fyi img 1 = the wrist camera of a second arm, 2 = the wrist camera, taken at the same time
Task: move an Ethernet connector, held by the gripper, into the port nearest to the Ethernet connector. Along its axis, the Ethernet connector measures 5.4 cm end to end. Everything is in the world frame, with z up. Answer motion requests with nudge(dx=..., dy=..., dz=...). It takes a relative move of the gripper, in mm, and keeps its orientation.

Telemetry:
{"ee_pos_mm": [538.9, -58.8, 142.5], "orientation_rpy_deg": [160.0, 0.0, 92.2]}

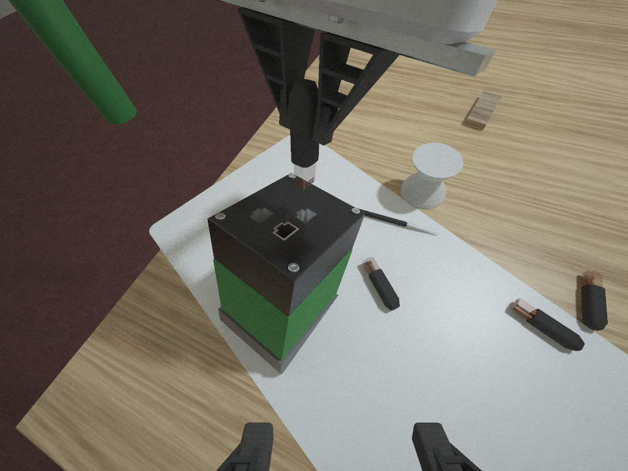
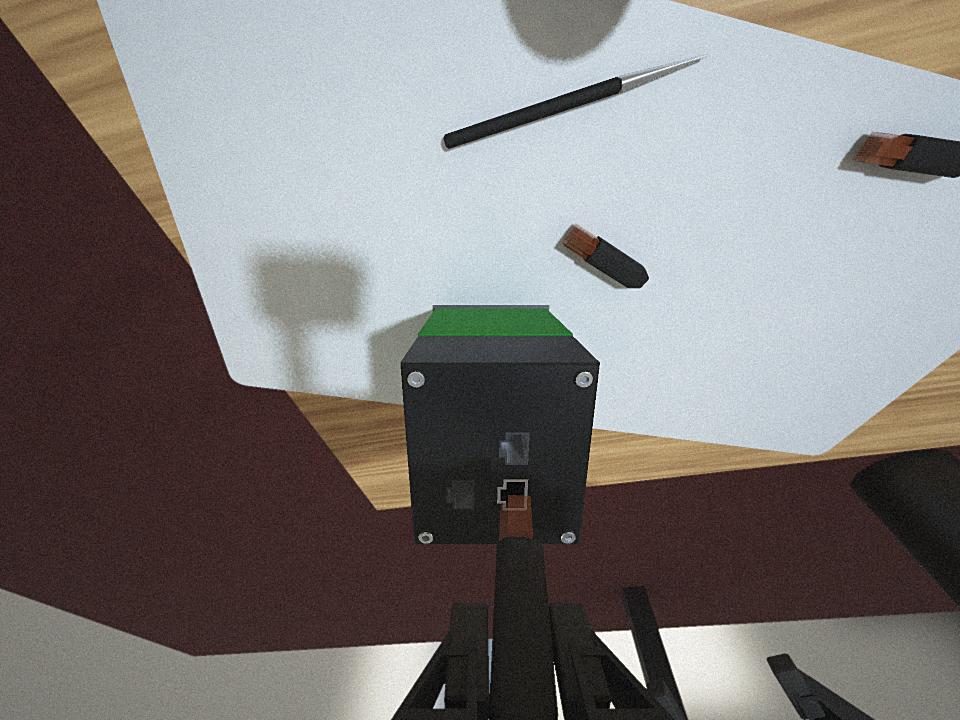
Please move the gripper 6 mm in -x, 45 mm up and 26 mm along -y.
nudge(dx=-6.0, dy=-26.0, dz=45.0)
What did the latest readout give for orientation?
[160.0, 0.0, 92.2]
